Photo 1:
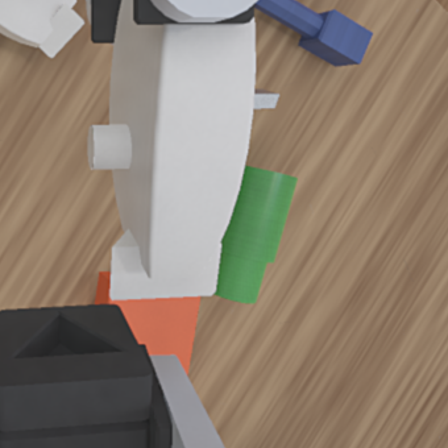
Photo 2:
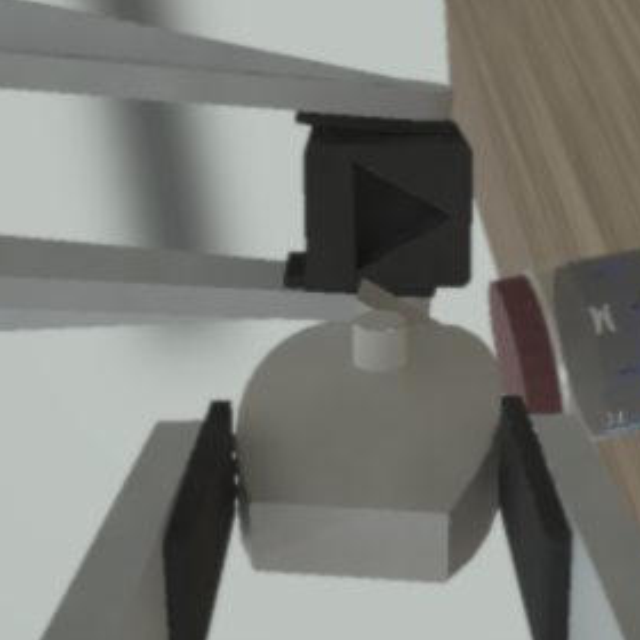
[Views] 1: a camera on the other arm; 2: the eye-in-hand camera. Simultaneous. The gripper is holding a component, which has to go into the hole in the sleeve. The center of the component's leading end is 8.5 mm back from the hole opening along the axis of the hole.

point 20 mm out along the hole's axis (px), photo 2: [392, 258]
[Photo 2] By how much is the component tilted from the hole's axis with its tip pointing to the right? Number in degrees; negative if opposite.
7
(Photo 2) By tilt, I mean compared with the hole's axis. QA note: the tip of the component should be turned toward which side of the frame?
Left
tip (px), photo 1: [154, 283]
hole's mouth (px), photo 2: [388, 218]
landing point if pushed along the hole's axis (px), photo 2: [394, 310]
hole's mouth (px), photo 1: [65, 338]
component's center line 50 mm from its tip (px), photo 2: [350, 534]
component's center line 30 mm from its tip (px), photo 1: [169, 101]
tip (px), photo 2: [396, 330]
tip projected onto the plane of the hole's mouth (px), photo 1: [153, 330]
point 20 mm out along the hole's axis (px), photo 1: [63, 221]
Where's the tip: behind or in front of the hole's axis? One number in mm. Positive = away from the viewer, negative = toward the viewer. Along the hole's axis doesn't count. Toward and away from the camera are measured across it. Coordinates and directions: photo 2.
15.2
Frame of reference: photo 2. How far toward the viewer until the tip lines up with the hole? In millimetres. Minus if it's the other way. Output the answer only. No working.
15.2
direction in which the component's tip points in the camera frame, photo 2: [0.11, -0.23, 0.97]
